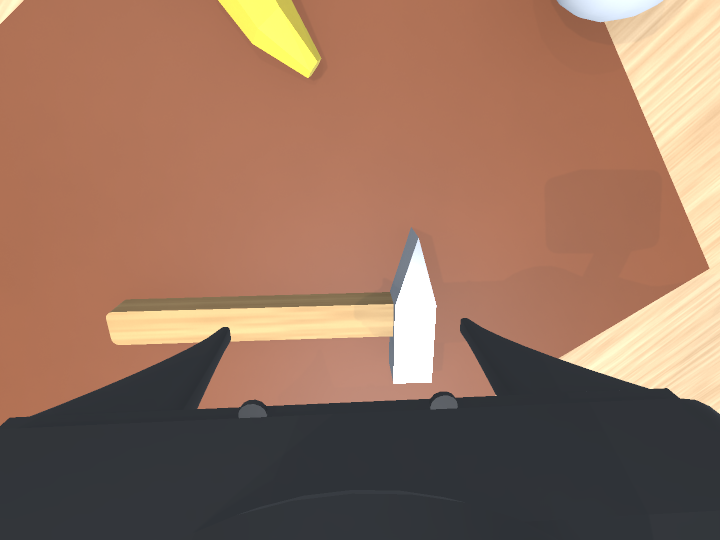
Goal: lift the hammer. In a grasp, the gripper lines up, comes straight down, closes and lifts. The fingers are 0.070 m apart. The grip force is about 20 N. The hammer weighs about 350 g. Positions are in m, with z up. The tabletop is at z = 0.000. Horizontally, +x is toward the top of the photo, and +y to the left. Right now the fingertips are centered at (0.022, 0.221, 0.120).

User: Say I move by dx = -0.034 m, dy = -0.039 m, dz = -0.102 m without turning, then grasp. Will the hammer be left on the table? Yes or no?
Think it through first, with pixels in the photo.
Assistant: Open fingertips: (352, 297) and (472, 293)
Their height above the table: 0.018 m
Way in: clear.
The fingers overlap it by 0.006 m from their tips.
Width at the pads: 0.021 m
Once gripped, the pads press on it about 15° from head-on.
Weight: about 350 g
Center of mass: (395, 319), 0.021 m horizontally from the middle of where it's gripped
The pads can hold that.
Answer: No
